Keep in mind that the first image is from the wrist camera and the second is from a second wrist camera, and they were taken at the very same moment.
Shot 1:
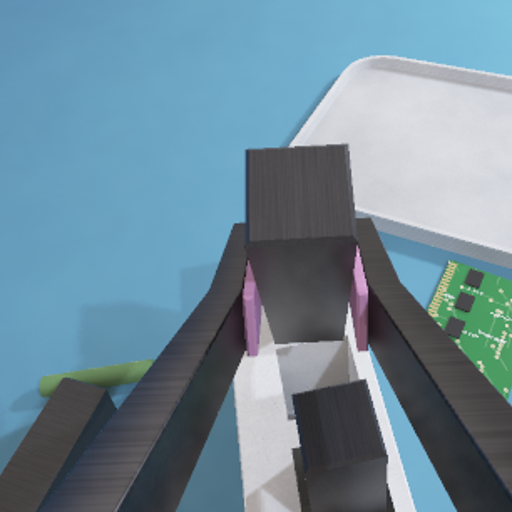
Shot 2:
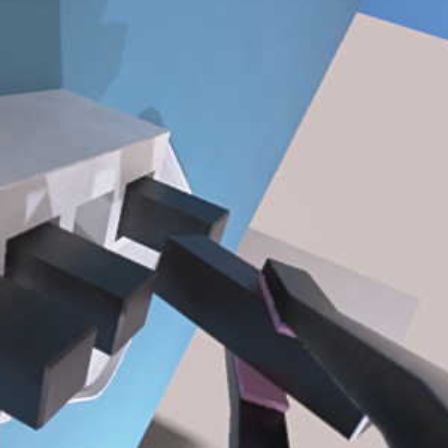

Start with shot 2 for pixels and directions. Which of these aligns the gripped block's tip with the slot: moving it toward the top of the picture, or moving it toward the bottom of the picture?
Down

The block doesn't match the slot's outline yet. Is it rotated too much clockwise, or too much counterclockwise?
It's rotated too much clockwise.

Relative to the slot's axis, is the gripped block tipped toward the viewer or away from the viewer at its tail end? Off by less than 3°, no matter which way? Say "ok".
Toward

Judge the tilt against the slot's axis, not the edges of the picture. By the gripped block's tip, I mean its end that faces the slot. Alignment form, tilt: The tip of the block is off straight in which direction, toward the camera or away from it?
The tip is off straight by 19° away from the camera.

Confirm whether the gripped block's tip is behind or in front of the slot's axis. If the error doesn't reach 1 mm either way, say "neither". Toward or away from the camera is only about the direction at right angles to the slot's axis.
Behind

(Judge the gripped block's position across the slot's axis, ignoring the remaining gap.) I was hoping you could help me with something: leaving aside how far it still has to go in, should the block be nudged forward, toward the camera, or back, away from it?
forward

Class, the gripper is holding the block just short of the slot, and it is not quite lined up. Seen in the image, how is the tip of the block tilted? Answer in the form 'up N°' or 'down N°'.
up 9°

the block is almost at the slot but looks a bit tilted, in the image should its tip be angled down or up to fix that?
its tip should be angled down.

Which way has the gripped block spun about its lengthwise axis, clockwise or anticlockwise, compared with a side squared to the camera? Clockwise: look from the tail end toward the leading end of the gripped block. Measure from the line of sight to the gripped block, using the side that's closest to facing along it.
Anticlockwise
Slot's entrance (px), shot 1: x=318, y=375
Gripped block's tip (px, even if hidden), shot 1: x=307, y=308
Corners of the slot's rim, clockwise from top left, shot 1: x=275, y=349, x=347, y=334, x=366, y=404, x=287, y=421
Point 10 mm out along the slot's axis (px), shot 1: x=317, y=357
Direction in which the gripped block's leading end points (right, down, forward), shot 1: [0.02, 0.51, 0.86]
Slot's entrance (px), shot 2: x=91, y=230
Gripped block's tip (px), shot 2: x=175, y=260
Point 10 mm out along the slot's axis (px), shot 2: x=116, y=241
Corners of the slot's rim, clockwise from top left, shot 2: x=76, y=206, x=115, y=188, x=103, y=249, x=66, y=273
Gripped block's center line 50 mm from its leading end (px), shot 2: x=297, y=344
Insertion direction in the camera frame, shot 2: [-0.88, -0.42, 0.21]
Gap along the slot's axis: 0.030 m
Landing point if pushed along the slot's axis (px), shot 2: x=96, y=225
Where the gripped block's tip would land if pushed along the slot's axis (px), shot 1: x=314, y=366

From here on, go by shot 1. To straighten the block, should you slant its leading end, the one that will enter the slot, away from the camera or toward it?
toward

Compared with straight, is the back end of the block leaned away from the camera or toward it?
Toward the camera
